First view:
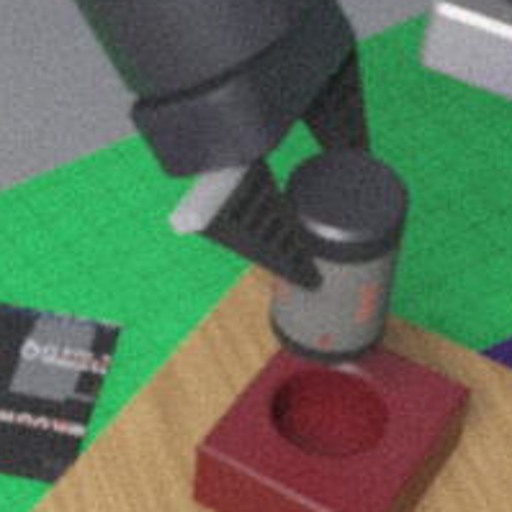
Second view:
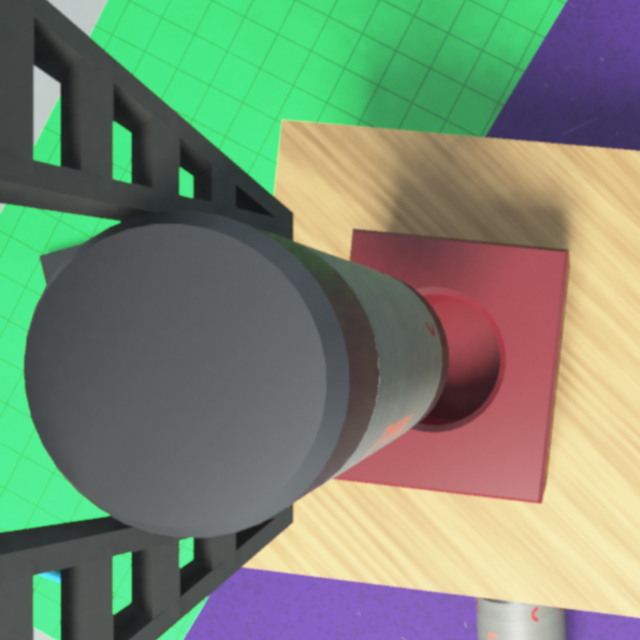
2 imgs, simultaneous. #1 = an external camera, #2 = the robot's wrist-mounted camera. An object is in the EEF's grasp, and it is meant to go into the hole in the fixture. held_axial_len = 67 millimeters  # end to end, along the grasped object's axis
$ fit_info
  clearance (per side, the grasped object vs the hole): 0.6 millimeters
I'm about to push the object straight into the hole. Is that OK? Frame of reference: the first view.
No. Swing the object's back end 4° away from the camera, pivoting on its leading end. Shift the object 5 mm right and 2 mm toward the camera. Then guide it straight in.
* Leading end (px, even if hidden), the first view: x=326, y=323
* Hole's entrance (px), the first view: x=329, y=407
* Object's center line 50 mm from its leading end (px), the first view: x=341, y=225
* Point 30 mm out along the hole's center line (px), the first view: x=337, y=351
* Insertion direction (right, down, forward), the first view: [-0.05, 0.77, 0.64]
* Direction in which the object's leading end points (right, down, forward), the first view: [-0.06, 0.73, 0.69]
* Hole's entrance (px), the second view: x=433, y=359
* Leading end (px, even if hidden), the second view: x=366, y=356
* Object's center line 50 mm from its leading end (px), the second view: x=252, y=369
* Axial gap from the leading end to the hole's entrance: 41 mm
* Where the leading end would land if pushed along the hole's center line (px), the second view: x=415, y=359
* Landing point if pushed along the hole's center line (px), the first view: x=315, y=401

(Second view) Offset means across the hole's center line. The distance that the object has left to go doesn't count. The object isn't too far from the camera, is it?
Yes, it is.

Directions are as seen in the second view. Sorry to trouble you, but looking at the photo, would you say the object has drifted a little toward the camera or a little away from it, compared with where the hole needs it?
away
